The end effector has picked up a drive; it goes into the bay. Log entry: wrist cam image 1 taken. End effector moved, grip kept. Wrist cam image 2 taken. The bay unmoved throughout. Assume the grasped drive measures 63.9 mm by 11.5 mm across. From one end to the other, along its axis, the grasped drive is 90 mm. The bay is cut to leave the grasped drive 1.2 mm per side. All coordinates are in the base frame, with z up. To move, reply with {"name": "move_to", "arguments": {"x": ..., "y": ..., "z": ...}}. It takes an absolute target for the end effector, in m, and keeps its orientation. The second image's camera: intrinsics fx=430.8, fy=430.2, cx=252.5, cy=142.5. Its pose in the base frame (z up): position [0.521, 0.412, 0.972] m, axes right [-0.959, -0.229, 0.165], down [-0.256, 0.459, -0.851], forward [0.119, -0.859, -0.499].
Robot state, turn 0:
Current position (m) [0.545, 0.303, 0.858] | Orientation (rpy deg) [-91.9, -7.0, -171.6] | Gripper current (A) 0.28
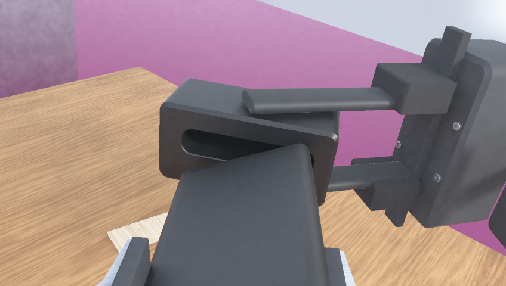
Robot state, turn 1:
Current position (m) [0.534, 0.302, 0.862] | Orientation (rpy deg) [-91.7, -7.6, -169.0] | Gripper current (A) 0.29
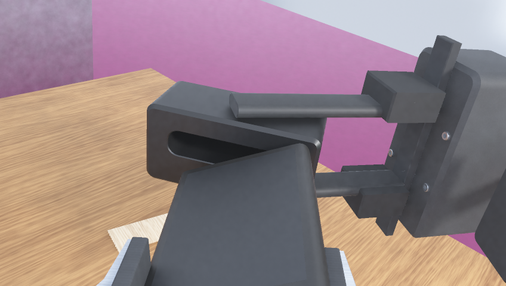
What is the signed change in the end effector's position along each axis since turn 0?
[-0.011, -0.001, 0.004]

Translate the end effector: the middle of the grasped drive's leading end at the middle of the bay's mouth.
{"name": "move_to", "arguments": {"x": 0.543, "y": 0.296, "z": 0.862}}
